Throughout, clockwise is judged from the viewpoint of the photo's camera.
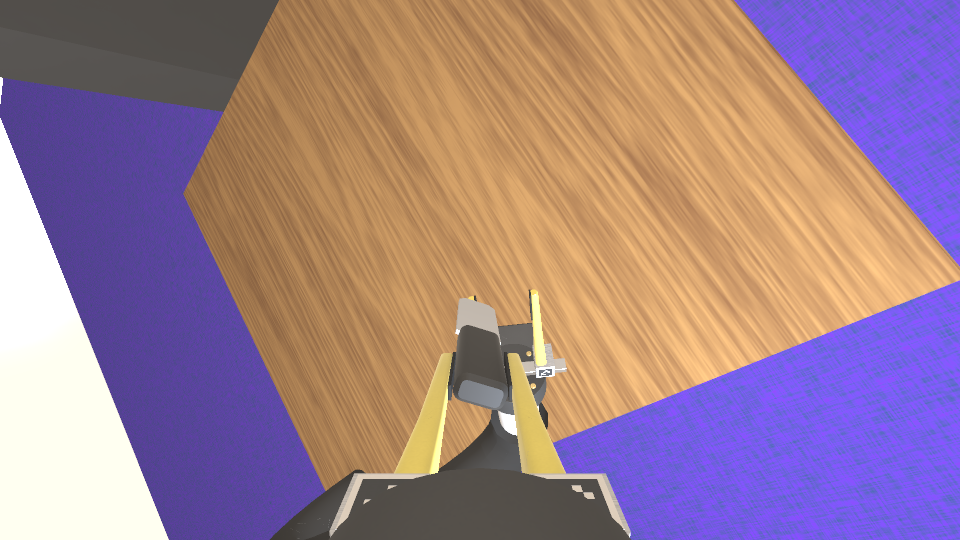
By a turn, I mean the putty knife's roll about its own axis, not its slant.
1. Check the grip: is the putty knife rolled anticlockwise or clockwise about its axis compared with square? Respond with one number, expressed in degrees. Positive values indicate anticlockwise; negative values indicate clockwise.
-18
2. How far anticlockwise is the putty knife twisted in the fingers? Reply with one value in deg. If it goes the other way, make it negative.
-18
